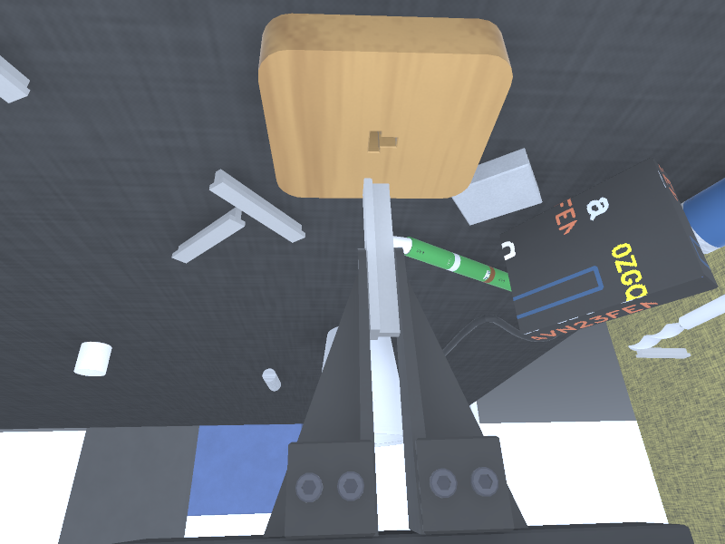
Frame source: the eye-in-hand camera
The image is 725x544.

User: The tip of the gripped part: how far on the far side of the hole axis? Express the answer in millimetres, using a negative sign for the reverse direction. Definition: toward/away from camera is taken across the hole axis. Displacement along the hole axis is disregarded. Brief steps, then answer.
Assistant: Tip at (375, 186), hole at (382, 142)
Gap along the axis ≈ 15.9 mm
Pushed straight in, it lands at (373, 147)
Its miss has a component of 4.6 px away from the camera
Scale that way ≈ 2.26 px/mm
Offset = 4.6 / 2.26 = 2.0 mm
=> 2.0
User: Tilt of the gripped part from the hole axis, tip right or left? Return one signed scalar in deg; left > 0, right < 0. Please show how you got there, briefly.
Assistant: Tip at (375, 186)
30 mm back along its center line: (380, 273)
If it were straight, that would be at (380, 273)
The difference has a component of 0.0 px right
At about 3.65 px/mm, that's 0.0 / 3.65 = 0.0 mm
Its rear end leans asin(0.0 / 30) = 0° that way
=> 0
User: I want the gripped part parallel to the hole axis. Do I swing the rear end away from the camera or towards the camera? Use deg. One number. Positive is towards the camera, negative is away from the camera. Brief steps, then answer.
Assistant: If it were straight, the gripped part would be seen about 51° from end-on
It's seen about 51° from end-on
Its rear end leans 51 - 51 = 0°
=> 0
